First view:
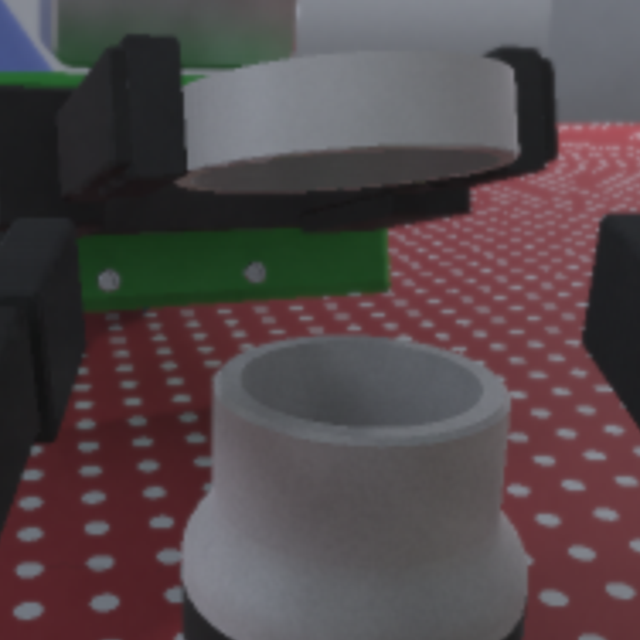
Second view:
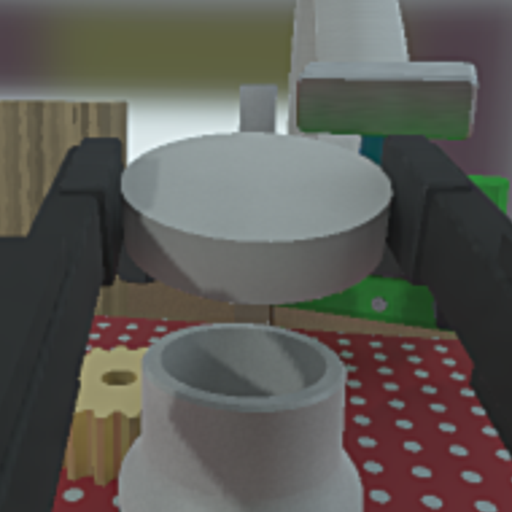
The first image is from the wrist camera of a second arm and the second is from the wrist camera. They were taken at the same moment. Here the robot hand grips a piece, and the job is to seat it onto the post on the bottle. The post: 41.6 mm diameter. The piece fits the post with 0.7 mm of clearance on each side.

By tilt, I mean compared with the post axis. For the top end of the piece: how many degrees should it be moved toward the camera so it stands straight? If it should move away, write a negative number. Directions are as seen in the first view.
+14.9°
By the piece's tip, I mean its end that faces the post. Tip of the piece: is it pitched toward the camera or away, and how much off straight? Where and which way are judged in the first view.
Toward, 14.9°
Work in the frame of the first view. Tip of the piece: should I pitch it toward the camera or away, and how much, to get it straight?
Away, 14.9°
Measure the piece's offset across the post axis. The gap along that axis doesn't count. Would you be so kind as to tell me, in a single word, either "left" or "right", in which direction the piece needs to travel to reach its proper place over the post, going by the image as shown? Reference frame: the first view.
right
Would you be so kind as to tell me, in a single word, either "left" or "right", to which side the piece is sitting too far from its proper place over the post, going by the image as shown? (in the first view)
left
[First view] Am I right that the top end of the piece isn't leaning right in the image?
Yes
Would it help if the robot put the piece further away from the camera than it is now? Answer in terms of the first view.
No
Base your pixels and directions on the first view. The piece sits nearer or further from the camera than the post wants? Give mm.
Further, 6.5 mm.
